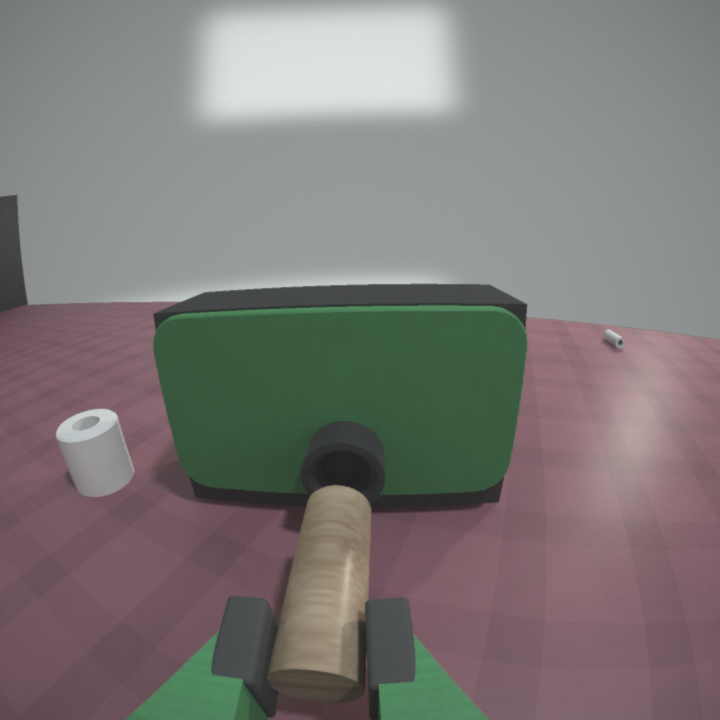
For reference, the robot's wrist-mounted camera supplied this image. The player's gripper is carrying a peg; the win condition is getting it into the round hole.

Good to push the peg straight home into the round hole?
Yes. It's lined up and straight, so push it straight in.
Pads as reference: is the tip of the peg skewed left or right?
right
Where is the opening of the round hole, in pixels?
(342, 478)
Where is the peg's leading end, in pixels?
(338, 510)
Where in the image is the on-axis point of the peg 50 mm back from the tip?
(316, 678)
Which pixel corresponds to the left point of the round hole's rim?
(313, 474)
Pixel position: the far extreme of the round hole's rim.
(339, 500)
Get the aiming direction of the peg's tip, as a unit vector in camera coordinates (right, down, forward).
[0.04, -0.33, 0.94]
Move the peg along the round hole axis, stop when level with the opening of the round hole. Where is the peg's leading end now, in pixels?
(343, 478)
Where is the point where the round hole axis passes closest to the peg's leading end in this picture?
(338, 510)
